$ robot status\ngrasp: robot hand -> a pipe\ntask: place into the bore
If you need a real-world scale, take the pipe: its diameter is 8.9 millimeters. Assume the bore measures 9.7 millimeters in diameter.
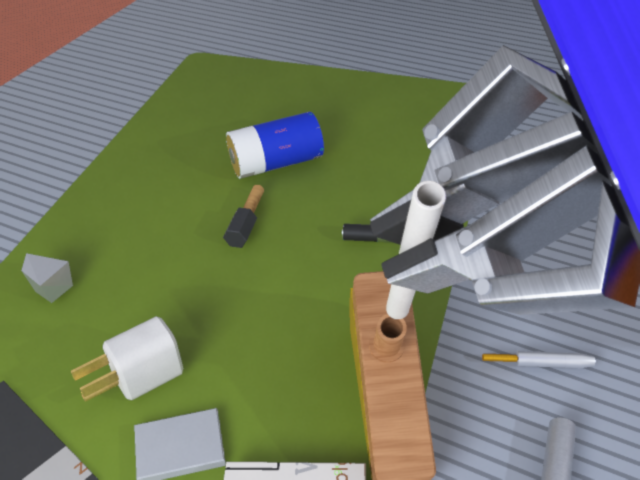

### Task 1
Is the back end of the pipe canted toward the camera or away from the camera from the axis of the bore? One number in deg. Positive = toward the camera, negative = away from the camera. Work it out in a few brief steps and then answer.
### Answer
Tip at (397, 308)
50 mm back along its center line: (411, 259)
If it were straight, that would be at (411, 259)
The difference has a component of 0.0 px toward the camera
At about 2.78 px/mm, that's 0.0 / 2.78 = 0.0 mm
Its back end leans asin(0.0 / 50) = 0° that way
So: 0
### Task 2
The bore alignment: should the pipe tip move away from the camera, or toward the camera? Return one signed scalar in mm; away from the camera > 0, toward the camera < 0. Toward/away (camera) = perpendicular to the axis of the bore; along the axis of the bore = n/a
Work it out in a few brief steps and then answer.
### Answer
Tip at (397, 308), bore at (391, 327)
Gap along the axis ≈ 27.5 mm
Pushed straight in, it lands at (391, 329)
Its miss has a component of 1.5 px toward the camera
Scale that way ≈ 2.23 px/mm
Offset = 1.5 / 2.23 = 0.7 mm
So: 0.7
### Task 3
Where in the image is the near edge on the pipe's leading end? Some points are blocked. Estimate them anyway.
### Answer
(394, 318)
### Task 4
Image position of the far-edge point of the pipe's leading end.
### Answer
(400, 298)
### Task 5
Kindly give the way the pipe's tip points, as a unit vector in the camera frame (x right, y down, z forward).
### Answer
[0.01, 0.40, 0.92]
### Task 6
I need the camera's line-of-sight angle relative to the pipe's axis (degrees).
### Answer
19°
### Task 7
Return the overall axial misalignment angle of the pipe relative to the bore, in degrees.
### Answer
0°
